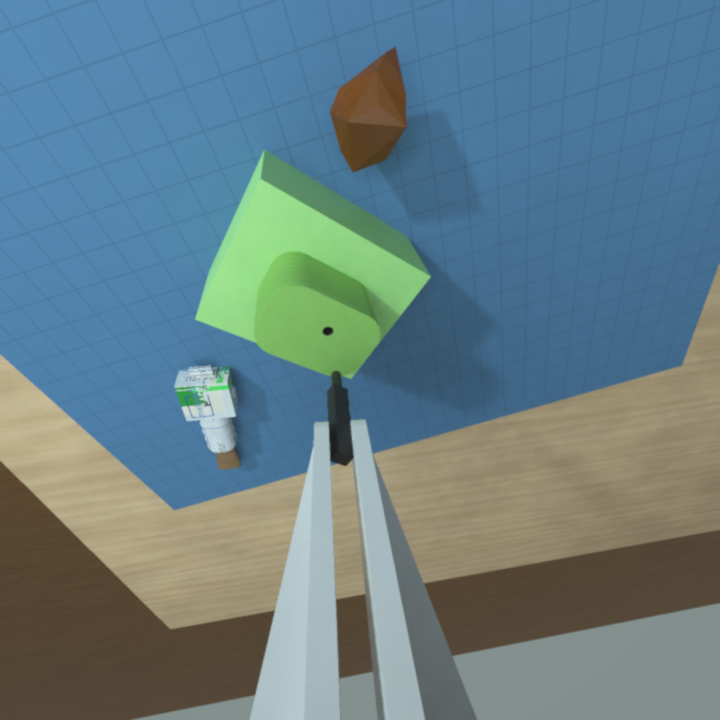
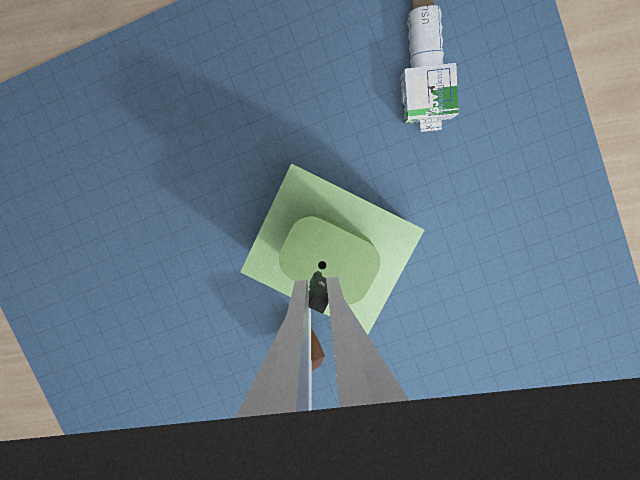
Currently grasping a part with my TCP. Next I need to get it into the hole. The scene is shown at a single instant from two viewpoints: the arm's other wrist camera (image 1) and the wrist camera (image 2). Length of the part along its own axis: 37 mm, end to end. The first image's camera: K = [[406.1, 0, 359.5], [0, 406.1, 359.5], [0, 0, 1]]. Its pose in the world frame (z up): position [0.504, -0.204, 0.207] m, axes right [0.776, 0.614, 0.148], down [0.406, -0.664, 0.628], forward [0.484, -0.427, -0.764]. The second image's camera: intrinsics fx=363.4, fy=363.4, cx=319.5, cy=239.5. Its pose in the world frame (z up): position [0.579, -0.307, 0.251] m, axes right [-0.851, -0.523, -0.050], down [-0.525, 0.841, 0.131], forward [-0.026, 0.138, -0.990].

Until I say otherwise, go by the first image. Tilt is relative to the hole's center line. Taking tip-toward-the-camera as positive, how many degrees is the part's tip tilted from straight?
-2 degrees
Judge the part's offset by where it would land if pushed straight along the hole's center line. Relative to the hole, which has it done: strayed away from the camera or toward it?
away
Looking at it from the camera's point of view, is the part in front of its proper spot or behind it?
behind
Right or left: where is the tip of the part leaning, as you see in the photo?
right
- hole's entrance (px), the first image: (327,331)
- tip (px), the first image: (336,374)
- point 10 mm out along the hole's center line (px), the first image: (330,346)
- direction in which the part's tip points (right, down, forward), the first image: [-0.09, -0.60, 0.79]
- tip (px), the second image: (318,275)
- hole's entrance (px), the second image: (322,265)
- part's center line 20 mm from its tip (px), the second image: (318,289)
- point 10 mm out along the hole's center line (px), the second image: (321,269)
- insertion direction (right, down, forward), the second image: [0.05, -0.13, 0.99]
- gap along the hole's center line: 0.0250 m
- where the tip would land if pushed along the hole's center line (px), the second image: (320,263)
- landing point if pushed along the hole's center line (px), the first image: (329,333)
